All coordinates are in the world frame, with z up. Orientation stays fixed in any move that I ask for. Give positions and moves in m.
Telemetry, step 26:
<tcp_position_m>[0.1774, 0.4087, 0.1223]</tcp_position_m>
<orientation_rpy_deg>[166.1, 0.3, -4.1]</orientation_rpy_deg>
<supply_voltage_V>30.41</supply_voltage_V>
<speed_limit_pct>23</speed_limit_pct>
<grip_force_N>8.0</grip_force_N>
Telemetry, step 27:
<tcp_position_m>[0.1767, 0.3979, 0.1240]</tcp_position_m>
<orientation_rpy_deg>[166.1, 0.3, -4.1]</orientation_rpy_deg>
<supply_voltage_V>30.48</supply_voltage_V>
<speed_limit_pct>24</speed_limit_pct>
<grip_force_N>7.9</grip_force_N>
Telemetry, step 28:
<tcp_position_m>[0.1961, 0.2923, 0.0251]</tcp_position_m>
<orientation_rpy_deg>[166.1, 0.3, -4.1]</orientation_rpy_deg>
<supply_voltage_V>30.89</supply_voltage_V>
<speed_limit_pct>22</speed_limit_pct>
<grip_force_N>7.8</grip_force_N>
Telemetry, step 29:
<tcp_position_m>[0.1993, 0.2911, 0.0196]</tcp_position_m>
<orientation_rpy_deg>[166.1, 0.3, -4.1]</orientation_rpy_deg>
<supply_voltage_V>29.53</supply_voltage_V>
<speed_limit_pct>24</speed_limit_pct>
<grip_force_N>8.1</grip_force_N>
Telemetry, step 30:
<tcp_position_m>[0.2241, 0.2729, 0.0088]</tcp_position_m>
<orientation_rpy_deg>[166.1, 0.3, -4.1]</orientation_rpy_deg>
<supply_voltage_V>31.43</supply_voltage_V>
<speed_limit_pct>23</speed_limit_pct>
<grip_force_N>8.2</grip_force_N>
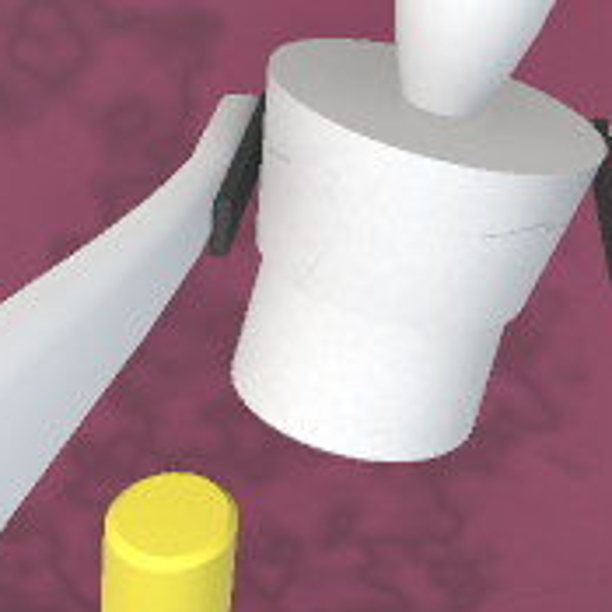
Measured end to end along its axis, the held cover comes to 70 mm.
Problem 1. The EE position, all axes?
[0.2241, 0.2729, 0.0088]

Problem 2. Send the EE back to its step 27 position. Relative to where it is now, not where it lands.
[-0.0474, 0.1250, 0.1152]

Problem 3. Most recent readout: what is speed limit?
23%
